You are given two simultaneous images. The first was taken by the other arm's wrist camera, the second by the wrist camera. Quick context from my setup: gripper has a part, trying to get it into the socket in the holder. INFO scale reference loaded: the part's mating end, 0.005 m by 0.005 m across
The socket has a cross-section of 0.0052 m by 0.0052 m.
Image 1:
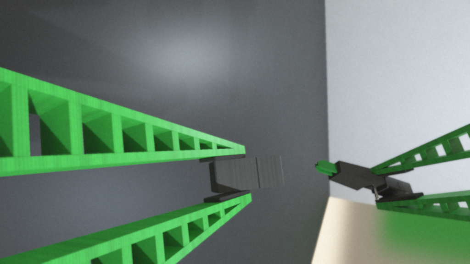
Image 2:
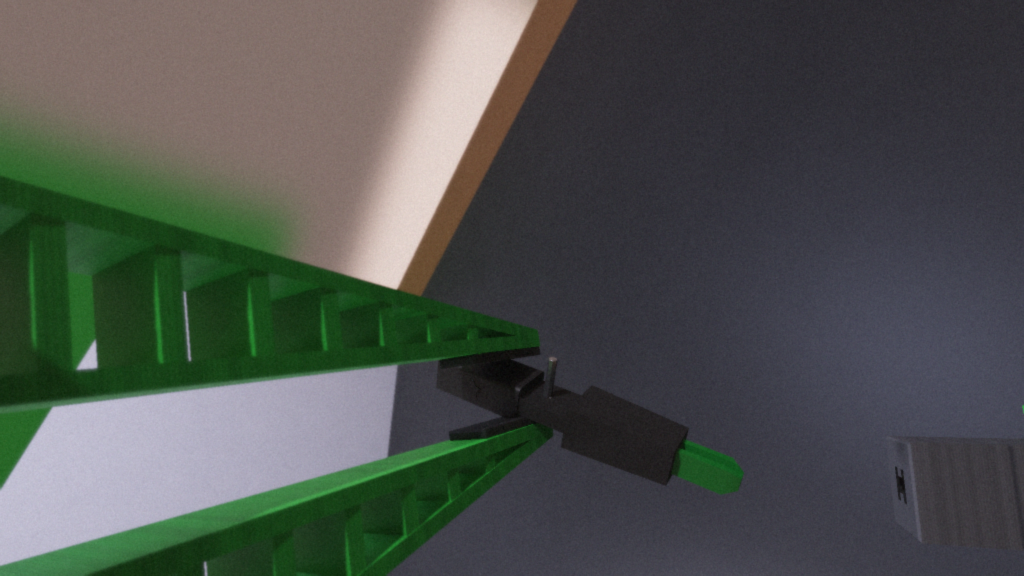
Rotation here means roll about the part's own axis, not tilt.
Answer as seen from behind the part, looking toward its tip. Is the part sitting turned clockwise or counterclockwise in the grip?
Clockwise

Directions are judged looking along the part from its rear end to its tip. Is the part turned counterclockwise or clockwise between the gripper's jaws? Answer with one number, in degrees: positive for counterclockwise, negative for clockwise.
-17

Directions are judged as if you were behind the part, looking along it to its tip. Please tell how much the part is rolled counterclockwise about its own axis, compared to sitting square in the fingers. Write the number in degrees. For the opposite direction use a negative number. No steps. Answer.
-17
